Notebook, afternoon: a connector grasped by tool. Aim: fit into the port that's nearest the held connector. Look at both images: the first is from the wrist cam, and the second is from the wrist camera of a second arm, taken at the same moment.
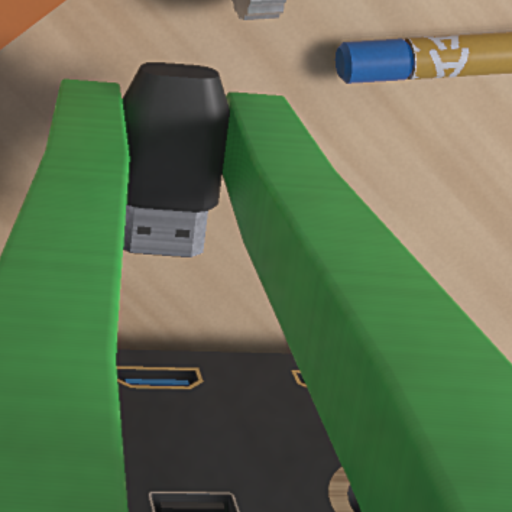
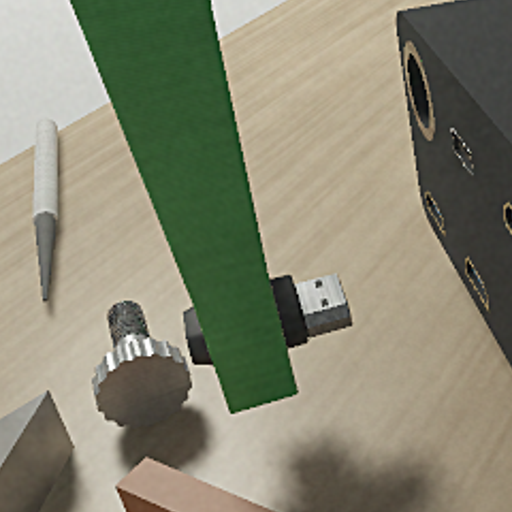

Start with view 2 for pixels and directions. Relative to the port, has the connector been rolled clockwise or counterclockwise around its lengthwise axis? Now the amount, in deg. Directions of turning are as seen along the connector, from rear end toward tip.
clockwise, 5°
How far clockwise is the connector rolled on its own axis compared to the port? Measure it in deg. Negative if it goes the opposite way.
+5
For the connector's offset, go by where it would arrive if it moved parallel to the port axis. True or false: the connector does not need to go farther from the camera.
False
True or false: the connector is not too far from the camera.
True
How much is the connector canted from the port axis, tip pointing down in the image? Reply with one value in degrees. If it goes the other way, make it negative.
0
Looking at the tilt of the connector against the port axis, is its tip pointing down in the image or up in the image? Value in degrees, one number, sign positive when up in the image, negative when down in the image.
0
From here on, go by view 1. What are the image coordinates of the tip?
(159, 249)
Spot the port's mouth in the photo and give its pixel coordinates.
(157, 377)
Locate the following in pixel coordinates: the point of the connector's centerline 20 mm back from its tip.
(172, 134)
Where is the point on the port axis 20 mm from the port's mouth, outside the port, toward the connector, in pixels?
(169, 275)
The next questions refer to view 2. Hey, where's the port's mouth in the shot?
(476, 281)
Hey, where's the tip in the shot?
(344, 295)
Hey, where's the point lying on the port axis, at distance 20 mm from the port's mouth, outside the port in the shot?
(389, 305)
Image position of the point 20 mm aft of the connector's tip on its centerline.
(244, 322)
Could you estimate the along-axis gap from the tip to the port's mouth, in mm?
29.3 mm
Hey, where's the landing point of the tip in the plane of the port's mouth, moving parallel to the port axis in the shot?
(479, 258)
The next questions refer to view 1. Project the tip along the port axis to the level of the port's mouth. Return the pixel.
(141, 407)
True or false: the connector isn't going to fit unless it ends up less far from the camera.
False
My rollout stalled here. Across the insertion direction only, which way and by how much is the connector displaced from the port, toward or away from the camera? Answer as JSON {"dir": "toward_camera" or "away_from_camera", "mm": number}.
{"dir": "toward_camera", "mm": 9.5}
